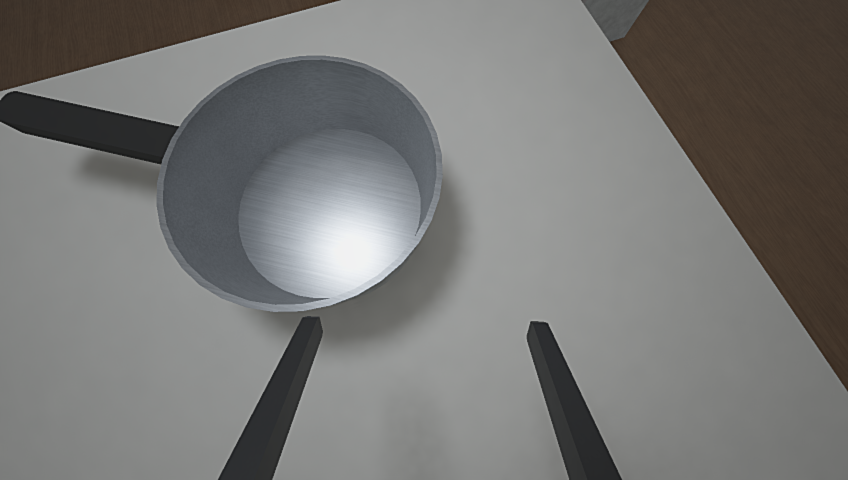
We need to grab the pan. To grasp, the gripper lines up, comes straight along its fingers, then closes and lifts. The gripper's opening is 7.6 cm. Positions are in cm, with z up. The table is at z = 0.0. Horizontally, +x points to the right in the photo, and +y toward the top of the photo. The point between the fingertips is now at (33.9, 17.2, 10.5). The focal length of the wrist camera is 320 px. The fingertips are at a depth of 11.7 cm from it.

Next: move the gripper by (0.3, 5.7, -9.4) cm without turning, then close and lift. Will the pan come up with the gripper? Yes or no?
No
